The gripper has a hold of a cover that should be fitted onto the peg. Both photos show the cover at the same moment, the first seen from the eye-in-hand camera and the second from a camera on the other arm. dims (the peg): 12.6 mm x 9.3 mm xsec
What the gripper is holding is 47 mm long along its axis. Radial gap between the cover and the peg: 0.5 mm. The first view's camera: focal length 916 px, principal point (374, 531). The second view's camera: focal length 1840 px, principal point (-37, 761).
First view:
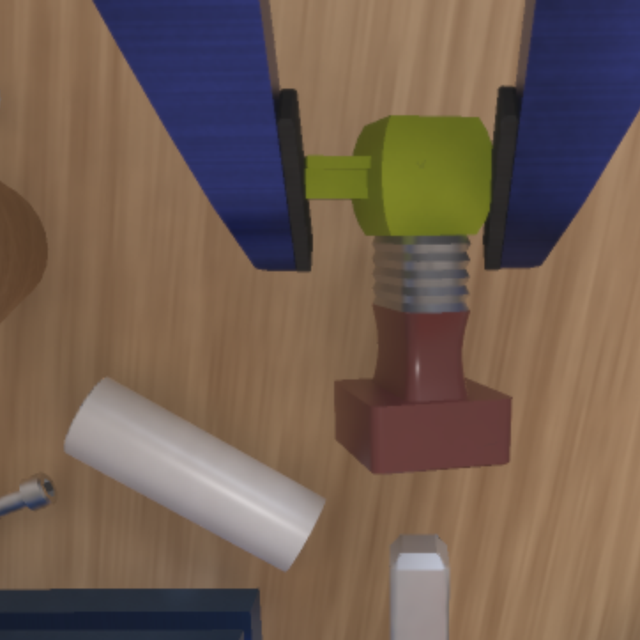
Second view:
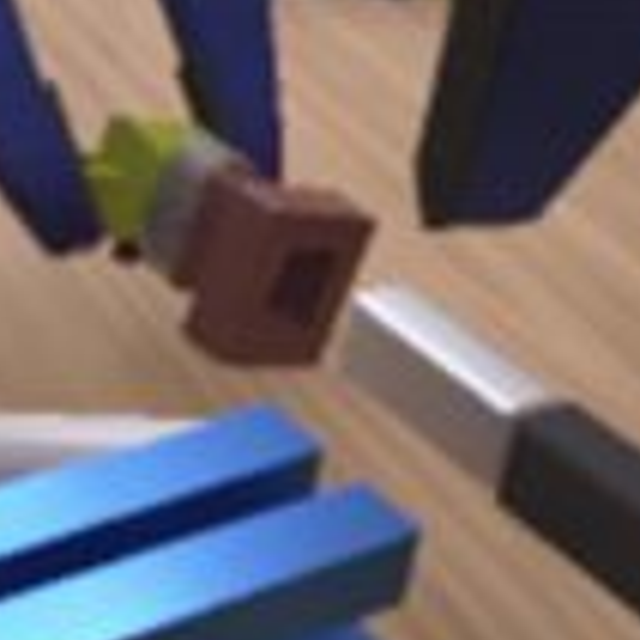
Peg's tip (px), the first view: (419, 543)
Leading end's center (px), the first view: (417, 451)
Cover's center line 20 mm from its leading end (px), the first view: (418, 319)
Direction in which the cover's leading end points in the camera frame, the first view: [0.01, 0.95, 0.31]
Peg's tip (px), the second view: (362, 322)
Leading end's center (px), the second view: (298, 293)
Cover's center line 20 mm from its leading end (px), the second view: (220, 233)
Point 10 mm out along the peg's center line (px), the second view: (319, 290)
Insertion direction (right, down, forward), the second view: [0.49, 0.61, -0.62]
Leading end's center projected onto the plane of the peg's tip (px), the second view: (358, 339)
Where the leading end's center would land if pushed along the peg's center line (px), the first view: (417, 538)
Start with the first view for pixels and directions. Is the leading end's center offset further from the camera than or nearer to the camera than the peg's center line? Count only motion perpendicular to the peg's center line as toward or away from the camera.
Further
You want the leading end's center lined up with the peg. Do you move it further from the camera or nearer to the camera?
Nearer
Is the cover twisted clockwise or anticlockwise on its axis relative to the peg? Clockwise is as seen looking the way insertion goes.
Anticlockwise
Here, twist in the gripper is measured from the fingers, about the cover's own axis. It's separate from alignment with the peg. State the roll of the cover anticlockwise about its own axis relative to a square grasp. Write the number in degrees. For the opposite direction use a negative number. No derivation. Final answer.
+17
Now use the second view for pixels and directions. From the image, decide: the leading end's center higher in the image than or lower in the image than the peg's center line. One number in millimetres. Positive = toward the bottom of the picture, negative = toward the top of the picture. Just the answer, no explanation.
+2
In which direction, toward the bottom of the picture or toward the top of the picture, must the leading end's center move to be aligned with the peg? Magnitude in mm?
2 mm up
